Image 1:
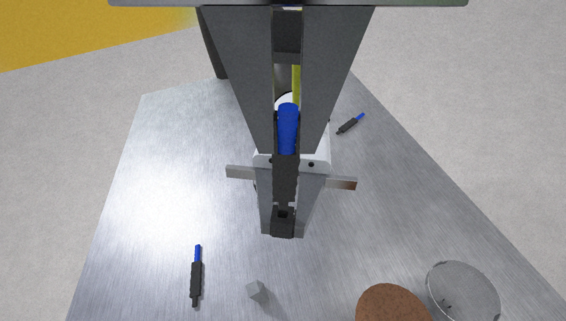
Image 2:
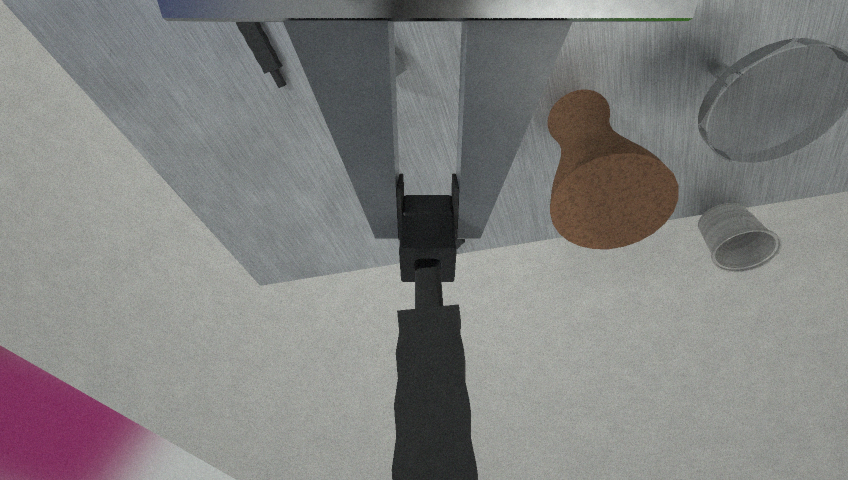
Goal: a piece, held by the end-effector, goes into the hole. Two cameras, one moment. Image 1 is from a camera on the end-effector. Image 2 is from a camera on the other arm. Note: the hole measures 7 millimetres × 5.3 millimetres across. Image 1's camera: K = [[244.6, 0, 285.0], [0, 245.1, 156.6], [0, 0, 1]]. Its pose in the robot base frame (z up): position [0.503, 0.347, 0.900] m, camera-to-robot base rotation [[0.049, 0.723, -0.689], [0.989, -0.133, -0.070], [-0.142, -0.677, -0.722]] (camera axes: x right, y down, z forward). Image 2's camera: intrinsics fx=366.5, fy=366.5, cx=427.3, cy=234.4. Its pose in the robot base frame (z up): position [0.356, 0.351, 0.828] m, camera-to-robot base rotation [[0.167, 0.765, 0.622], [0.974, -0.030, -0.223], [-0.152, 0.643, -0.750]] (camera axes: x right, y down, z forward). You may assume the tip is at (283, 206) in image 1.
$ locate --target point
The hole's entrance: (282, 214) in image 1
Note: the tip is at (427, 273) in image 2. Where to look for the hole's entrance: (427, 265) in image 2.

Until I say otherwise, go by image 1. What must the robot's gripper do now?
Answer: Tilt the piece's back end 3 deg further from the camera, pivoting on its tip. Roll it 8 deg clockwise, as seen from its back end. Shift the piece 3 mm nearer to the camera. Then guide it straight in.

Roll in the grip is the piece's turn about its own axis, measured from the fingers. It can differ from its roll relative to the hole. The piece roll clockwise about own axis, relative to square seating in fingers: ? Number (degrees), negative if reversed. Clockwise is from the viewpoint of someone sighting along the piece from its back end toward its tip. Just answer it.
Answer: -1
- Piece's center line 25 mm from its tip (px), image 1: (284, 185)
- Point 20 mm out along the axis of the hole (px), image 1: (282, 197)
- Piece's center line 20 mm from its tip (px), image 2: (431, 349)
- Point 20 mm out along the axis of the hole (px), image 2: (427, 332)
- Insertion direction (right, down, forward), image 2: [0.00, -0.66, 0.75]
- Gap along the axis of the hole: 5 mm
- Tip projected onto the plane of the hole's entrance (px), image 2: (427, 258)
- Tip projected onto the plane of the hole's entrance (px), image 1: (283, 210)
